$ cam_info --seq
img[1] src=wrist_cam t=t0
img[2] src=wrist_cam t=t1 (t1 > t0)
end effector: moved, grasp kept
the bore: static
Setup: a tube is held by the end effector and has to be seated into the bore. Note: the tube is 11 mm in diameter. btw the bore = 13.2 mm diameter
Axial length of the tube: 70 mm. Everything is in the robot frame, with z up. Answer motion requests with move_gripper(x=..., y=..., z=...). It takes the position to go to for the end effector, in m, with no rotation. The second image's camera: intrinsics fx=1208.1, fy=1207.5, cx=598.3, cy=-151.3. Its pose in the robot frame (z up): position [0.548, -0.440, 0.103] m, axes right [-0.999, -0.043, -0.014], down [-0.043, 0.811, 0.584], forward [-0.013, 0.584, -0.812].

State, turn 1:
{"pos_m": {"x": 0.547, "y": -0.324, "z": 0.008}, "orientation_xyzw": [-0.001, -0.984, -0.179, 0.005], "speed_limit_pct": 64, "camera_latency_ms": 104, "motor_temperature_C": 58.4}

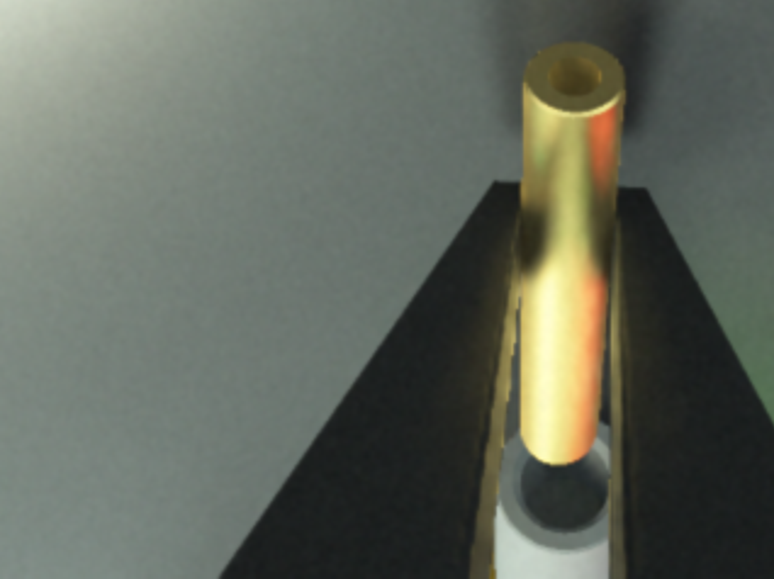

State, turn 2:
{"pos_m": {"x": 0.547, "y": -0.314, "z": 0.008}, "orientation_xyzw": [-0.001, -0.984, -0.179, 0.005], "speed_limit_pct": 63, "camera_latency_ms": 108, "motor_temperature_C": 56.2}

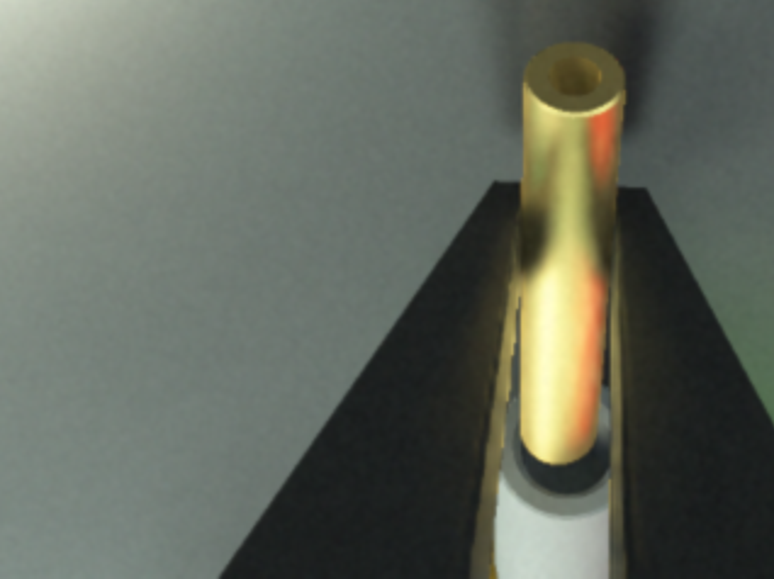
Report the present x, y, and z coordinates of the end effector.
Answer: {"x": 0.547, "y": -0.314, "z": 0.008}
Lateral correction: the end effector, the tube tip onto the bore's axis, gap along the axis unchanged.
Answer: move_gripper(x=0.546, y=-0.314, z=0.009)
